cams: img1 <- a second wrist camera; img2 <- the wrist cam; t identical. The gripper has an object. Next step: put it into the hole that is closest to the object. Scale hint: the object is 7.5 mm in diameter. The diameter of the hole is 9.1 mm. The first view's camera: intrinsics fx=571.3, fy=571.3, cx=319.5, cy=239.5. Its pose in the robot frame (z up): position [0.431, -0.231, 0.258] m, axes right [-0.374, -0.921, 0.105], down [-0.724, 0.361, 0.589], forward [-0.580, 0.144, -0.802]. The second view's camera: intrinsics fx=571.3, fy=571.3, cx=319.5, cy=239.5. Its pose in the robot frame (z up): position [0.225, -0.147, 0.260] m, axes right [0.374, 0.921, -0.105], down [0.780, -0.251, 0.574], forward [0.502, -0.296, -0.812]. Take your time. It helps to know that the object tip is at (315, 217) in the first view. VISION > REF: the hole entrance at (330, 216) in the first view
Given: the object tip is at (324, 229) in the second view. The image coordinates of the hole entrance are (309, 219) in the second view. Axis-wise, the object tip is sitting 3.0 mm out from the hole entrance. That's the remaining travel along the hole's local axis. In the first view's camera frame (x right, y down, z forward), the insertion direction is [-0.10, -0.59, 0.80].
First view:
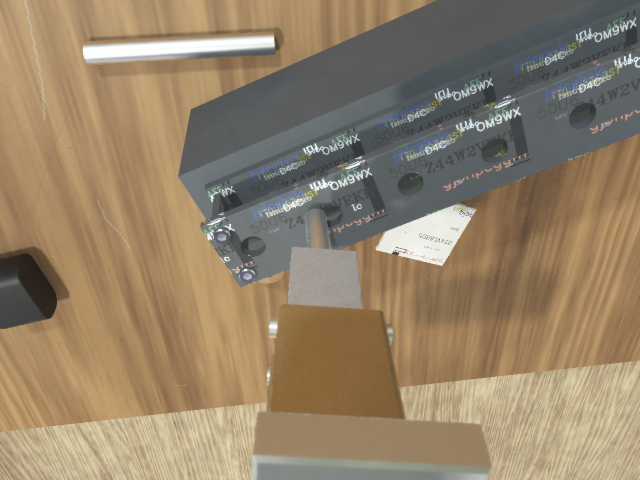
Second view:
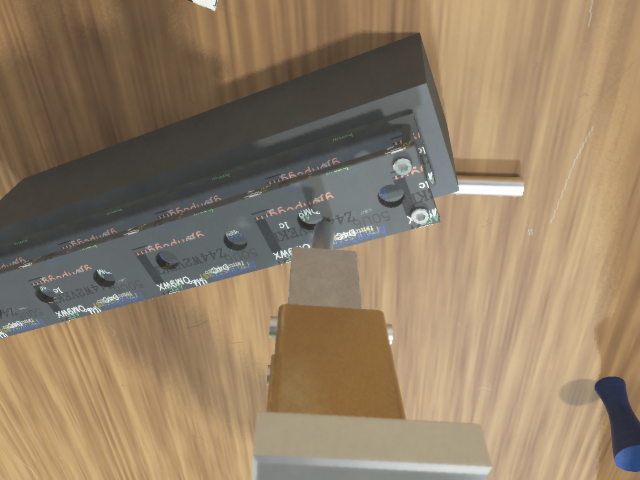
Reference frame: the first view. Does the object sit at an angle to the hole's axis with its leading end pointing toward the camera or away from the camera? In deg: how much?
toward, 3°
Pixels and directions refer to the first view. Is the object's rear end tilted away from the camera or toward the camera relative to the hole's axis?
away
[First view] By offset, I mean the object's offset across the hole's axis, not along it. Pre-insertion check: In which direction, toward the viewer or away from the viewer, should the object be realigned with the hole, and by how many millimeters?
Away from the viewer, 2.9 mm
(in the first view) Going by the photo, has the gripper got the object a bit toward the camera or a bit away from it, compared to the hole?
A bit toward the camera, 2.9 mm.
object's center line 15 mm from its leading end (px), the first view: (319, 245)
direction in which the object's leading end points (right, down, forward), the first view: [-0.09, -0.64, 0.77]
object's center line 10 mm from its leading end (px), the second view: (322, 245)
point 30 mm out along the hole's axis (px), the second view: (298, 272)
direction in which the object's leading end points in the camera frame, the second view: [0.09, -0.53, 0.85]
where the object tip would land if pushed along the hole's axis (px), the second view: (325, 225)
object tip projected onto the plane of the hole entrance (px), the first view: (314, 212)
